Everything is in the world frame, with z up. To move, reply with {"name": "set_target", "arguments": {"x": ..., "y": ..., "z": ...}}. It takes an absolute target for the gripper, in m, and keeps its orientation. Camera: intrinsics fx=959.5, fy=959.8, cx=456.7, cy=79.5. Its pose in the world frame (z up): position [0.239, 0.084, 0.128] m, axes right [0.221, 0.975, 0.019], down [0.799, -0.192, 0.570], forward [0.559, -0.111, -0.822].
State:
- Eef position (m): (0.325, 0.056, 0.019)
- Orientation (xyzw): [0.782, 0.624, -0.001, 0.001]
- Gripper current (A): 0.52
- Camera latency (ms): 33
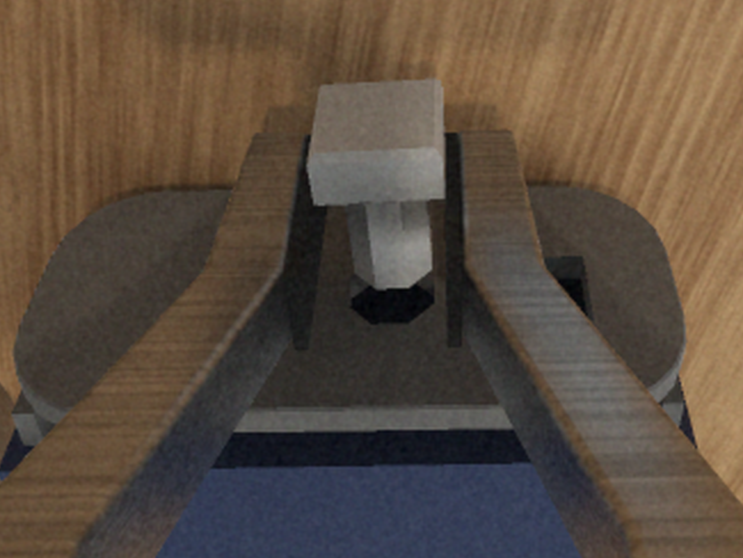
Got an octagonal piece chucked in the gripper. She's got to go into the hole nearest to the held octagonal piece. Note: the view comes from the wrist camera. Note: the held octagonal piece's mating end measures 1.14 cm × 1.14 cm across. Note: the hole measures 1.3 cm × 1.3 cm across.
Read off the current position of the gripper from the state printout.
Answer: (0.325, 0.056, 0.019)
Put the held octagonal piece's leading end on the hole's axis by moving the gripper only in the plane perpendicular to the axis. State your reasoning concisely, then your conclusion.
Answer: Now at (0.325, 0.056, 0.019)
Move by (0.000, 0.000, 0.003)
x: 0.325 + 0.000 = 0.325
y: 0.056 + 0.000 = 0.056
z: 0.019 + 0.003 = 0.022
=> {"name": "set_target", "arguments": {"x": 0.325, "y": 0.056, "z": 0.022}}
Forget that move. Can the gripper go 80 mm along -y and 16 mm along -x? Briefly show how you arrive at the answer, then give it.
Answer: Now at (0.325, 0.056, 0.019)
Move by (-0.016, -0.080, 0.000)
x: 0.325 - 0.016 = 0.309
y: 0.056 - 0.080 = -0.024
z: 0.019 + 0.000 = 0.019
=> {"name": "set_target", "arguments": {"x": 0.309, "y": -0.024, "z": 0.019}}
